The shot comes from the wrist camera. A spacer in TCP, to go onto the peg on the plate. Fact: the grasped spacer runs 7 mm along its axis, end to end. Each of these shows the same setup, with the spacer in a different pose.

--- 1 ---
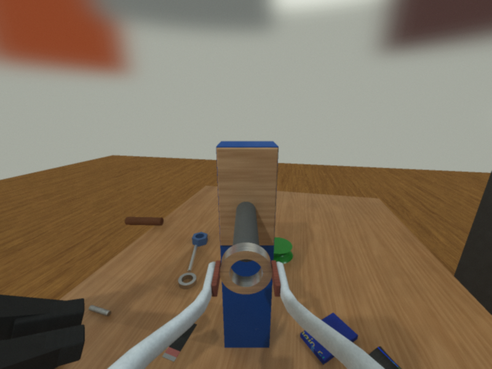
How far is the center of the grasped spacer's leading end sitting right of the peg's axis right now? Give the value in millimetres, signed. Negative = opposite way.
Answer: 0.0
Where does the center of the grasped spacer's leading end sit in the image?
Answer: (245, 263)
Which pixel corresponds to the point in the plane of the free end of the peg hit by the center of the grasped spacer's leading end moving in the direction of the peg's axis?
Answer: (245, 252)

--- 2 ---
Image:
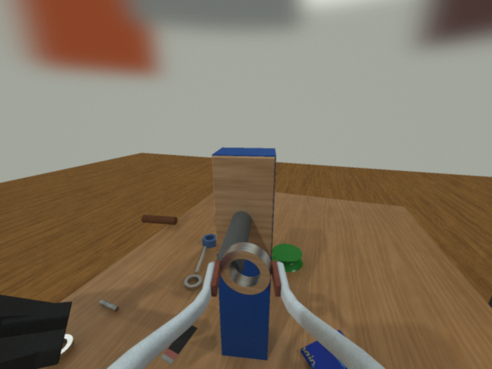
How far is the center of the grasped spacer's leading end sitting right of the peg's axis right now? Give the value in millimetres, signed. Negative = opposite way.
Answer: 9.1
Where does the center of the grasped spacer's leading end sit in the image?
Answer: (247, 263)
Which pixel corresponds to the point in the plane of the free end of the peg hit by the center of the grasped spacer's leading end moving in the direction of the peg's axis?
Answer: (248, 261)

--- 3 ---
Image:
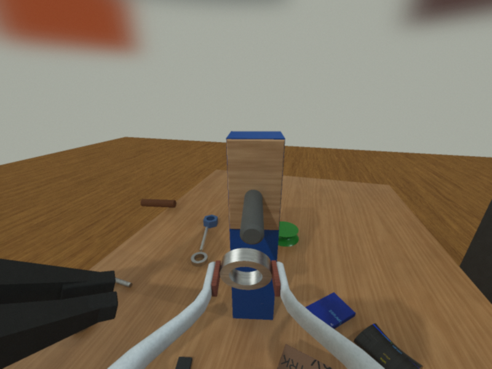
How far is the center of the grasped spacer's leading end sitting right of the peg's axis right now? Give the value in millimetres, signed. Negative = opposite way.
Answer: -2.3
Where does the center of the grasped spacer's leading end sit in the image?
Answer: (246, 263)
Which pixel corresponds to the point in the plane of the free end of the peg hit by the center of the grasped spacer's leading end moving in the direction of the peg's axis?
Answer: (248, 233)
